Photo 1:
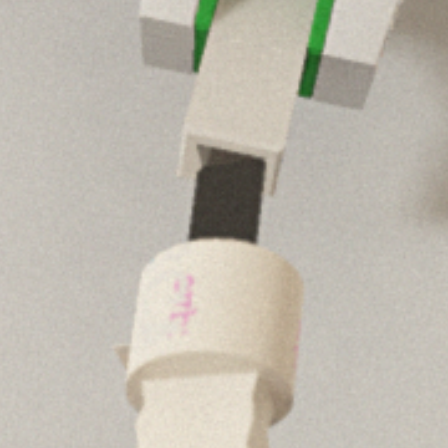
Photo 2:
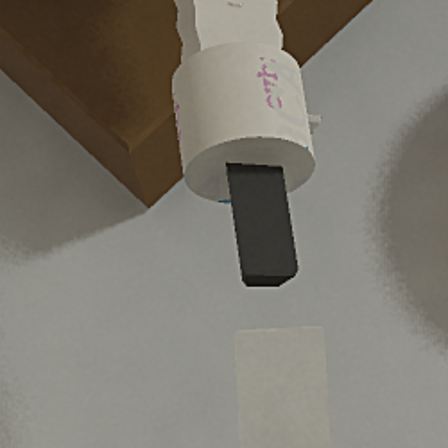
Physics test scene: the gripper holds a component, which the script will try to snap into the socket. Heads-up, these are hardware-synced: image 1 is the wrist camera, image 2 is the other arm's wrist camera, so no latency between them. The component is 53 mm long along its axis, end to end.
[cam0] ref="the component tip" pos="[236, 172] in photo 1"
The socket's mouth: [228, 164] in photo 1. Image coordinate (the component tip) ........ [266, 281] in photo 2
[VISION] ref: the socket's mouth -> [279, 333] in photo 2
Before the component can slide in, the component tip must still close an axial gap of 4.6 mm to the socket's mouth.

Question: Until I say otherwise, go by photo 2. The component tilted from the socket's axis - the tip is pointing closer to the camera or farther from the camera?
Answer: closer
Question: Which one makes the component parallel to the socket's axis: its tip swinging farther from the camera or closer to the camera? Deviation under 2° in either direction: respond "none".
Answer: farther
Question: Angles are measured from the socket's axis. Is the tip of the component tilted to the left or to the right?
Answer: The tip is tilted to the right.
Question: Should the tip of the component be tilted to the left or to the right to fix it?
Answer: The tip should be tilted to the left.
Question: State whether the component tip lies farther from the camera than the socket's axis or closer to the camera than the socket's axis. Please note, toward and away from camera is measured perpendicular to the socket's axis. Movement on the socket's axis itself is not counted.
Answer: closer
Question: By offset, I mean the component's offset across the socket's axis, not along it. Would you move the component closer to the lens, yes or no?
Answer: No
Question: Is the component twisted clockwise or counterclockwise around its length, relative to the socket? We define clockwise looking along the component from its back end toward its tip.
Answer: counterclockwise
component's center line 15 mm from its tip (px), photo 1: [218, 318]
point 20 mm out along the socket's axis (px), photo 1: [188, 326]
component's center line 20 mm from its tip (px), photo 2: [239, 102]
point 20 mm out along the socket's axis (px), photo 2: [268, 141]
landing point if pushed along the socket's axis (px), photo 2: [268, 326]
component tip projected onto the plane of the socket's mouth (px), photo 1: [245, 137]
